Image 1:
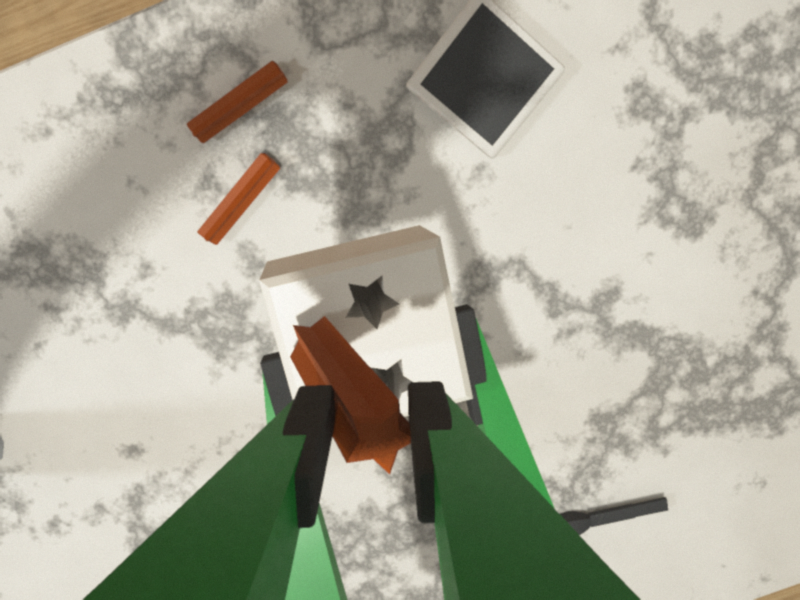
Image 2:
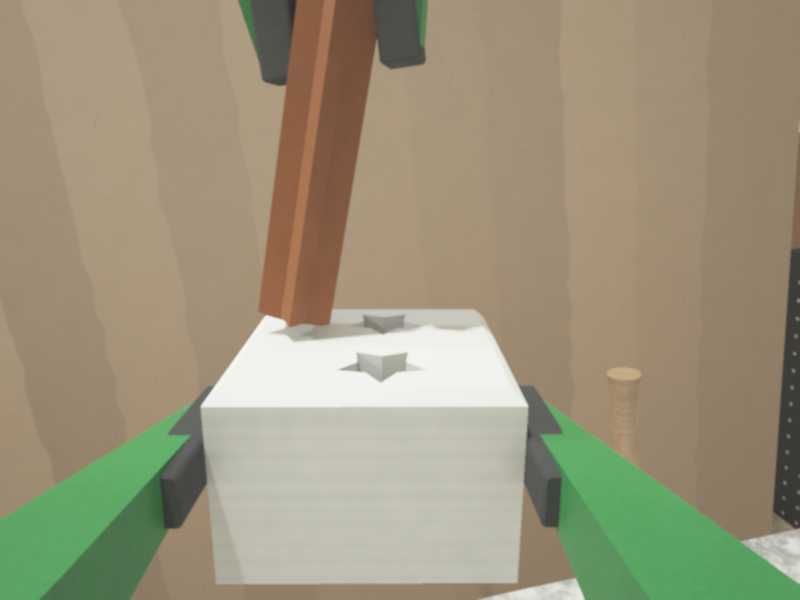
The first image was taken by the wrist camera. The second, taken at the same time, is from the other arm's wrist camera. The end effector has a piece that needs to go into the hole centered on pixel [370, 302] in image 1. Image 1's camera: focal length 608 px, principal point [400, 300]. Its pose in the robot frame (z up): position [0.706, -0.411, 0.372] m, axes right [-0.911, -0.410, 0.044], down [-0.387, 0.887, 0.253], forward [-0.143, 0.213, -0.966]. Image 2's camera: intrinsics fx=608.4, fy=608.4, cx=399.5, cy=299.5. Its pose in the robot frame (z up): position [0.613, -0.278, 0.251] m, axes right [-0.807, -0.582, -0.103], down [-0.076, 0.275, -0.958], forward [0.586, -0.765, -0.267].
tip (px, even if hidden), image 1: [312, 340]
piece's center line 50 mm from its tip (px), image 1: [365, 414]
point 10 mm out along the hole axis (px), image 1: [374, 310]
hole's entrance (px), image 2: [383, 323]
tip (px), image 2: [295, 317]
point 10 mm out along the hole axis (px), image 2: [383, 276]
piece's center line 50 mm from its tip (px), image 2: [334, 52]
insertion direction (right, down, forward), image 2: [0.00, 0.97, 0.26]
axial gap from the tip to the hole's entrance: 3 mm
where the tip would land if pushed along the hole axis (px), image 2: [296, 331]
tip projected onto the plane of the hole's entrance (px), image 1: [312, 337]
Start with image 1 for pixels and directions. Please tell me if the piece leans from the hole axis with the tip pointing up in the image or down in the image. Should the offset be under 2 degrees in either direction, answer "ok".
ok
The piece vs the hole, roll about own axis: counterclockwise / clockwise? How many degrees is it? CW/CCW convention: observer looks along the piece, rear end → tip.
clockwise, 1.4 degrees
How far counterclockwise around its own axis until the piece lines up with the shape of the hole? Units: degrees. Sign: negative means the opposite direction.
+1.4
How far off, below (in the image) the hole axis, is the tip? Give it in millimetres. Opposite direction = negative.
+9
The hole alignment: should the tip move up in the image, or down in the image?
up
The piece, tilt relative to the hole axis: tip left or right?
left
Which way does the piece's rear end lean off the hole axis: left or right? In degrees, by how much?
right, 11.0 degrees
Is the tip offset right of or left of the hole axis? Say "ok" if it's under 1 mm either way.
left
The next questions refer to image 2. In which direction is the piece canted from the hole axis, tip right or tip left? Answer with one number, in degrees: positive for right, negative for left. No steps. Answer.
-10.2
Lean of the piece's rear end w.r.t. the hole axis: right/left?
right
